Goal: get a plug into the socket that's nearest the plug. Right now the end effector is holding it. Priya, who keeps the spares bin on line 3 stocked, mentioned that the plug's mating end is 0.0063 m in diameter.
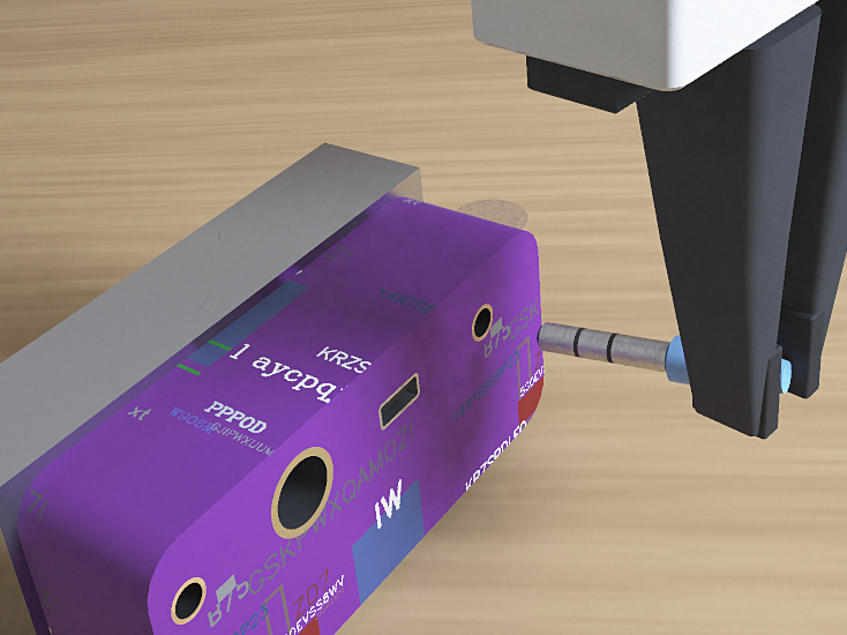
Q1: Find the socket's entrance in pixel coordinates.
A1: [482, 322]
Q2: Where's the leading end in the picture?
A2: [541, 335]
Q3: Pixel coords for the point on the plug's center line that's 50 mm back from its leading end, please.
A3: [773, 375]
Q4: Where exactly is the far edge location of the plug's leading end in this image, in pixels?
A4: [545, 337]
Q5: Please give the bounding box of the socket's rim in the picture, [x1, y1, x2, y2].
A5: [474, 308, 490, 337]
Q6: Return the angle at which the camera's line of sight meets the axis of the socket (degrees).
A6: 62 deg
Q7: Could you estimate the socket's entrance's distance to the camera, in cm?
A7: 29.2 cm
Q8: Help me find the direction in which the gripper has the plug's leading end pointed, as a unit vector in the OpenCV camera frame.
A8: [-0.82, -0.10, 0.56]
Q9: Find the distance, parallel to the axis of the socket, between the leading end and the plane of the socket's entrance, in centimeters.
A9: 1.6 cm
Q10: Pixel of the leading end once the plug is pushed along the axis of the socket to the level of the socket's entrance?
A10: [480, 315]
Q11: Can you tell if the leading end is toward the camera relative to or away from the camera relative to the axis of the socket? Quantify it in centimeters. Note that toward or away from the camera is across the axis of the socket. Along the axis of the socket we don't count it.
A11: toward, 0.2 cm
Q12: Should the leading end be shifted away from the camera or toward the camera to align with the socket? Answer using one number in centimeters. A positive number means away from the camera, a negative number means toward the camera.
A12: 0.2
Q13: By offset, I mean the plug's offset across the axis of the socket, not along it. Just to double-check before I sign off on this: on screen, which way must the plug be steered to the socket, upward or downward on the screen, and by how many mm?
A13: Downward, 1 mm
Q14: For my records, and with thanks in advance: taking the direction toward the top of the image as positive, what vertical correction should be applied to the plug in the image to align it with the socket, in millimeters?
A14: -1 mm
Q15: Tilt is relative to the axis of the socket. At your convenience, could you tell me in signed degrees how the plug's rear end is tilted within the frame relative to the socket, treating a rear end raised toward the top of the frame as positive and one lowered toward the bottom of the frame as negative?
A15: +8°
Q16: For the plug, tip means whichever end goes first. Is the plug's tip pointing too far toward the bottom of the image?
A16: Yes
